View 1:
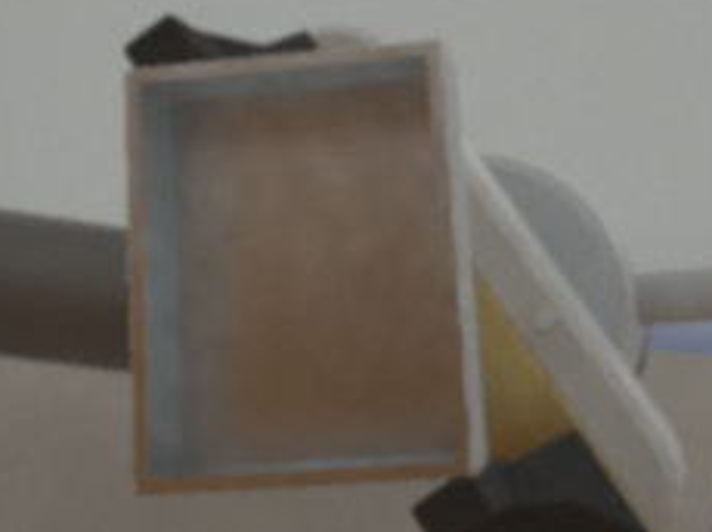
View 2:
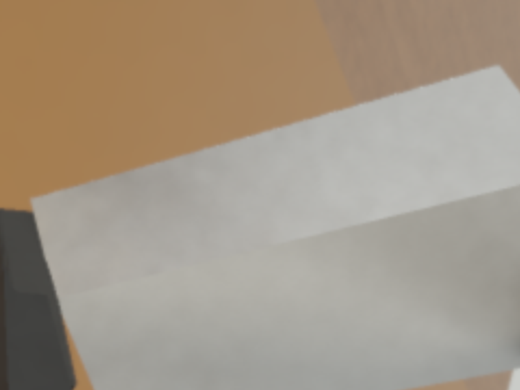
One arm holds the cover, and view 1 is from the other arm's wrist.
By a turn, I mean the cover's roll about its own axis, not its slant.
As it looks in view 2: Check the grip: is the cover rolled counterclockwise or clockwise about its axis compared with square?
counterclockwise
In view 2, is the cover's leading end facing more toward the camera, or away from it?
away
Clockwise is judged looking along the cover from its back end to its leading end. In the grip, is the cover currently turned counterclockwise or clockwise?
counterclockwise
